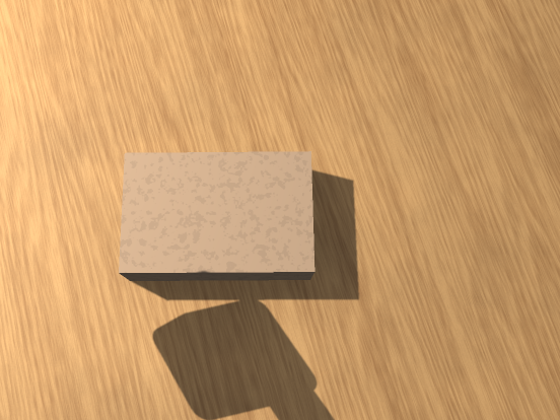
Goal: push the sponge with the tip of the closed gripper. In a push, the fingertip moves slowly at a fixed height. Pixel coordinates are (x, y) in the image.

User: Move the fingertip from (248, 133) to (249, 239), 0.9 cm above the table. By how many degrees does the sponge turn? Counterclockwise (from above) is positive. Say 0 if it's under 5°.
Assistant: -32

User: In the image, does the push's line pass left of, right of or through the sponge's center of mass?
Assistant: Right of it

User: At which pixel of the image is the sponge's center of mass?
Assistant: (218, 217)
